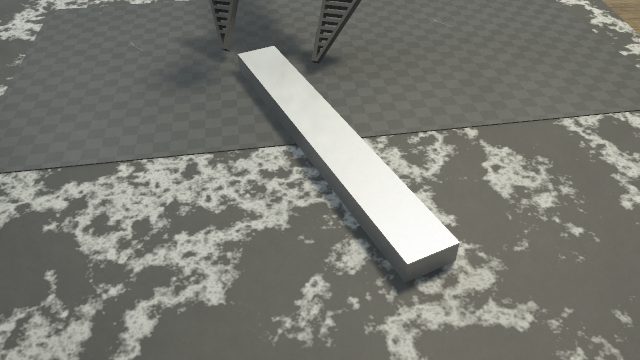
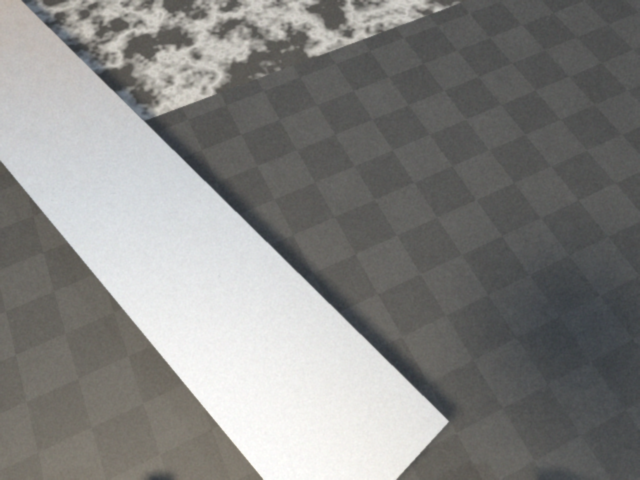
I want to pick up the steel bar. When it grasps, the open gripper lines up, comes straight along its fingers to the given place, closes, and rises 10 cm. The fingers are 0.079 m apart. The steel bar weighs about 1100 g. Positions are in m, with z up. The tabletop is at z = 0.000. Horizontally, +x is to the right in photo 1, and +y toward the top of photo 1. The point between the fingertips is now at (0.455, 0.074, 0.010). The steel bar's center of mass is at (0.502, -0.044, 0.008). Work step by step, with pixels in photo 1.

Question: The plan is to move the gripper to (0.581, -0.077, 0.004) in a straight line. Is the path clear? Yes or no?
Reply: Path of the gripper's tip: (269, 55) to (443, 168)
Height above the table: 0.010 m to 0.004 m
After 0.021 m, a finger hits the steel bar at (239, 57).
Answer: No
